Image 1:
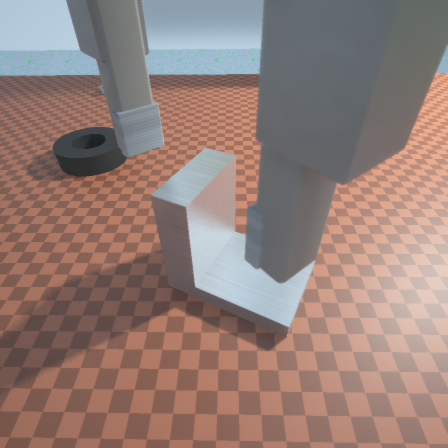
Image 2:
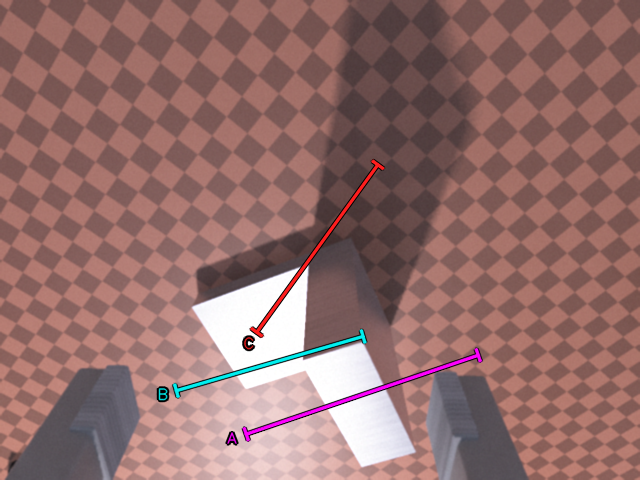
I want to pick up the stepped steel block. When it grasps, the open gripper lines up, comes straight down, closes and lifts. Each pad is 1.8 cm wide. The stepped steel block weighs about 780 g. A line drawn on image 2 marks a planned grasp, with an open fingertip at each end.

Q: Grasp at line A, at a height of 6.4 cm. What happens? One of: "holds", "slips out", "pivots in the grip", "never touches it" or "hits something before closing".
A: holds
